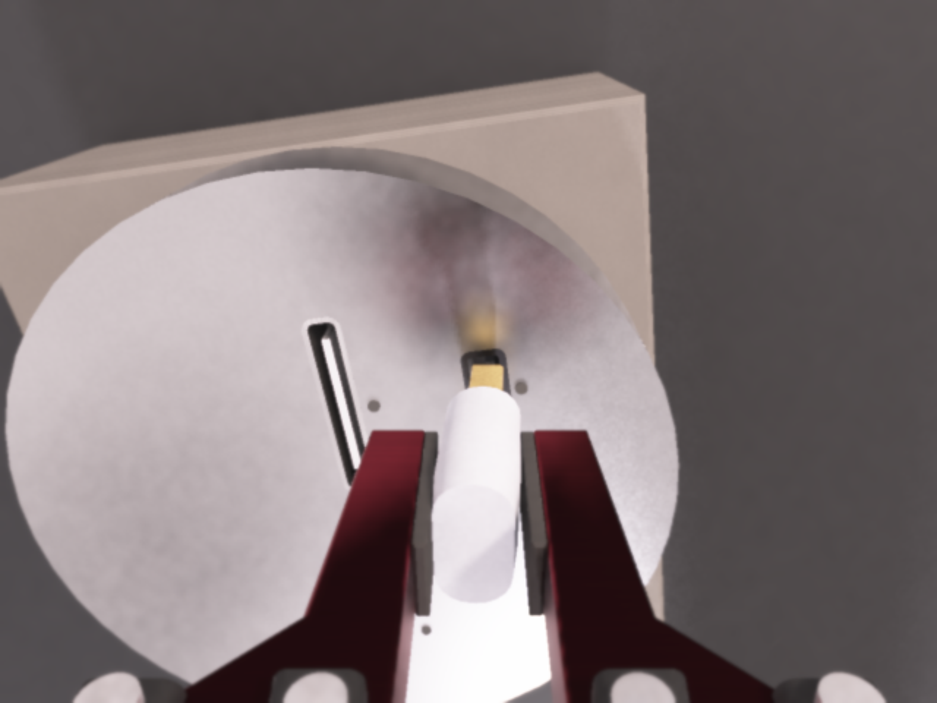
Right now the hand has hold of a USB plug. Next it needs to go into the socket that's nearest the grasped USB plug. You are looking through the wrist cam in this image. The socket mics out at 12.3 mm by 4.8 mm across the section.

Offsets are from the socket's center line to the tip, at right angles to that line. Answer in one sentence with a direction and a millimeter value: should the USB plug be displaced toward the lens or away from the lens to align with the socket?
It should be displaced 1 mm away from the lens.
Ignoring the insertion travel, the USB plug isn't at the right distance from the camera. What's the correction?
Move it farther from the camera.
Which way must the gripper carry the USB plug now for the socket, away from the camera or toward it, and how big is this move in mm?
Away from the camera, 1 mm.
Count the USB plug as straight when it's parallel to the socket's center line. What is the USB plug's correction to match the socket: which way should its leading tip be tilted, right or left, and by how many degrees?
Left, 3.1 degrees
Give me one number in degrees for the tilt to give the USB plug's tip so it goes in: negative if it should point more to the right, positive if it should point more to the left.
+3.1°
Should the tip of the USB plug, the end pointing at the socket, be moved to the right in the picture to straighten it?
No
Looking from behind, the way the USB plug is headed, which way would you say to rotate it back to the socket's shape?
Counterclockwise.
